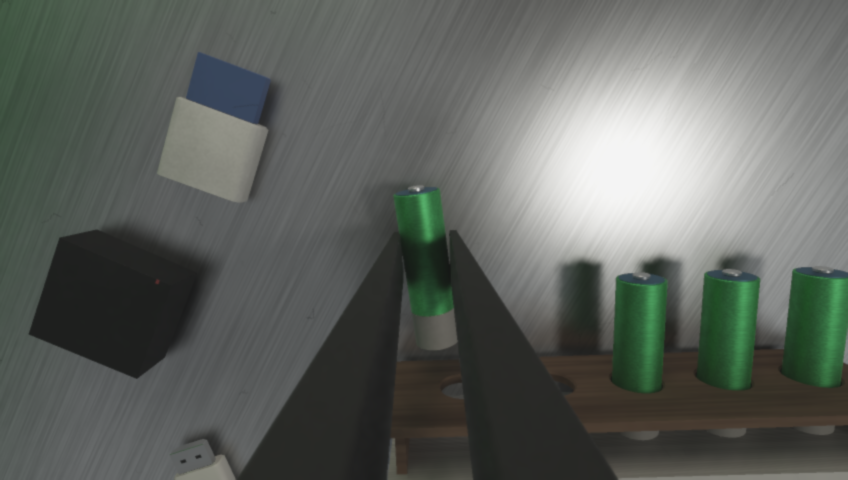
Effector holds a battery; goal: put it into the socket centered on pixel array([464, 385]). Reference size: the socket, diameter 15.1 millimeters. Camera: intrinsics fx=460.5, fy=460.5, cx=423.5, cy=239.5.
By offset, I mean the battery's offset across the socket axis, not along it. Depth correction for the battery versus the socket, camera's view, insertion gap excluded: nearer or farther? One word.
nearer
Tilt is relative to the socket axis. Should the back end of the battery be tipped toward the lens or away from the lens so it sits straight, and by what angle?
Away from the lens, 4°
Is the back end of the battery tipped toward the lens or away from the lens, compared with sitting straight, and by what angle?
Toward the lens, 4°
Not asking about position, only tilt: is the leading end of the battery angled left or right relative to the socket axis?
Right
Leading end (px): (437, 340)
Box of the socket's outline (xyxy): [440, 374, 488, 398]
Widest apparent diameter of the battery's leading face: 43 px
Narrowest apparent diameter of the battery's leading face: 20 px
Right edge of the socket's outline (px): (488, 385)
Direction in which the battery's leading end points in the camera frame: [0.14, 0.96, 0.24]
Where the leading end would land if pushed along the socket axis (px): (439, 376)
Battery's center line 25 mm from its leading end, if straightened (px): (435, 266)
